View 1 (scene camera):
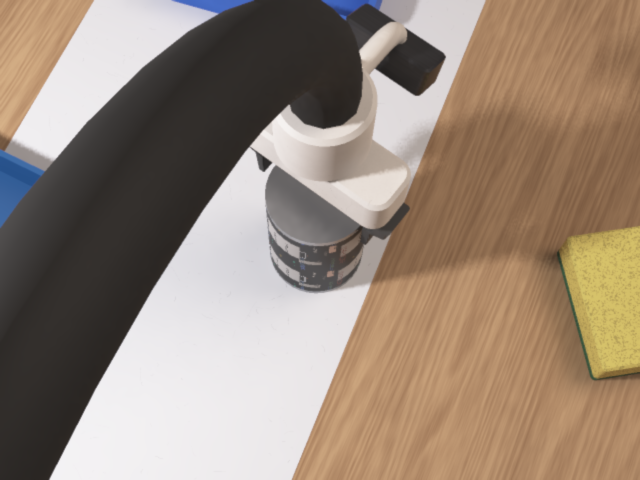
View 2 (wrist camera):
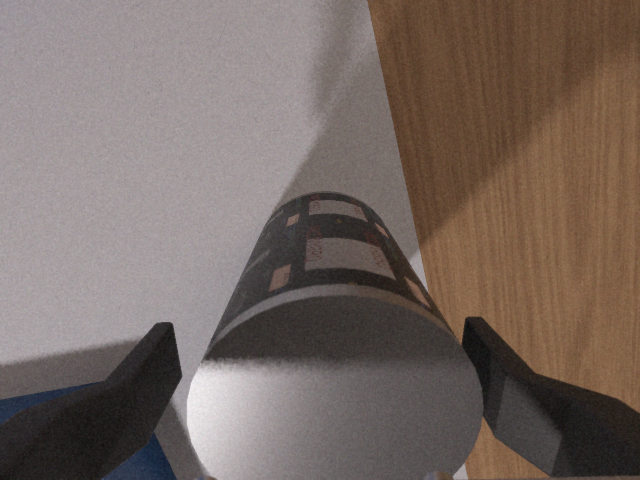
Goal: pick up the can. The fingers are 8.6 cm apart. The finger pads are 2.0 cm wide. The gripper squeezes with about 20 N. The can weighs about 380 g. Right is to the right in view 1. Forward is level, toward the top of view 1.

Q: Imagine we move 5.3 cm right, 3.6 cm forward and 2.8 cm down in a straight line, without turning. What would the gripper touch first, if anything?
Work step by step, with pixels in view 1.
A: Path of the gripper's tip: (319, 196) to (389, 168)
Height above the table: 8.8 cm to 6.0 cm
Nothing is in the way.
Answer: Nothing
